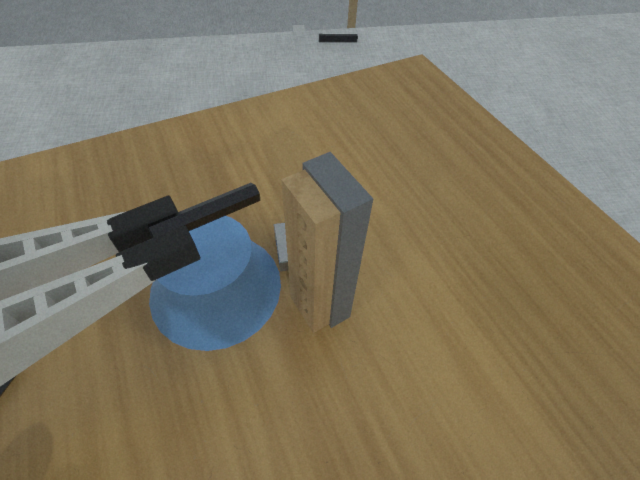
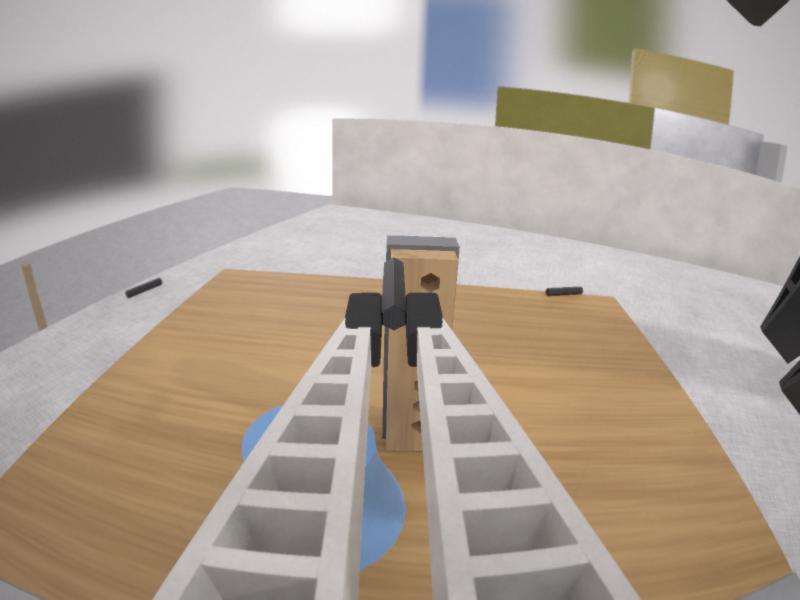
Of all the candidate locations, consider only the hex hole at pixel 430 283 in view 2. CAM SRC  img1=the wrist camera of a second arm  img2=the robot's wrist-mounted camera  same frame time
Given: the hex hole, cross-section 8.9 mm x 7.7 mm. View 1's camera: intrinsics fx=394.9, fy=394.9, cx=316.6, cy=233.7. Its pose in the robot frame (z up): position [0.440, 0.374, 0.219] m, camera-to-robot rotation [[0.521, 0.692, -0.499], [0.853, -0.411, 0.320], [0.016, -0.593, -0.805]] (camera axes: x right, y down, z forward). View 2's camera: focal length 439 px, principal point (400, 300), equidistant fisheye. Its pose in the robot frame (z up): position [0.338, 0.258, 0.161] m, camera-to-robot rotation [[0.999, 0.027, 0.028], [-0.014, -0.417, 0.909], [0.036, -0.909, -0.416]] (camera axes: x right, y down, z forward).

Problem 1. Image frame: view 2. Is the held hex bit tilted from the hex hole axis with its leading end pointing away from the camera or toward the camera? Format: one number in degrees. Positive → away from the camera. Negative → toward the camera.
0
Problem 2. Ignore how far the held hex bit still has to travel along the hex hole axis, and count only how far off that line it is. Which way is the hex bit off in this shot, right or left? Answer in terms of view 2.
It's off to the left.
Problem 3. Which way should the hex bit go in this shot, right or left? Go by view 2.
It should go right.
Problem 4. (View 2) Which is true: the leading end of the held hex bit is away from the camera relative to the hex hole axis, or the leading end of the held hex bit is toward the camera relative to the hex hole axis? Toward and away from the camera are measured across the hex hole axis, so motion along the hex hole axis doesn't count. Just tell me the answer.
Toward
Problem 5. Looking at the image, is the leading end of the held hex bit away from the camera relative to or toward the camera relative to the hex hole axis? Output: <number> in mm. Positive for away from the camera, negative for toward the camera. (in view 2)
-12.7
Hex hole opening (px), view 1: (301, 222)
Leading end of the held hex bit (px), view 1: (256, 191)
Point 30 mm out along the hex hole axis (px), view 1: (232, 254)
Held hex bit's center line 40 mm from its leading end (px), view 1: (155, 233)
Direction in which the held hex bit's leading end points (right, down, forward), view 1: [0.85, -0.41, 0.32]
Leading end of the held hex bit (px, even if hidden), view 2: (393, 267)
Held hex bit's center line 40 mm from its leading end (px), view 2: (393, 316)
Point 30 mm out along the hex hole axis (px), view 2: (437, 316)
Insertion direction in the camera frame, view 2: [-0.01, -0.42, 0.91]
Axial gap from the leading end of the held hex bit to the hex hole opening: 11.4 mm
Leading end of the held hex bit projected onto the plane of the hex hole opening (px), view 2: (393, 257)
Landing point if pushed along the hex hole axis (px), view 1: (282, 180)
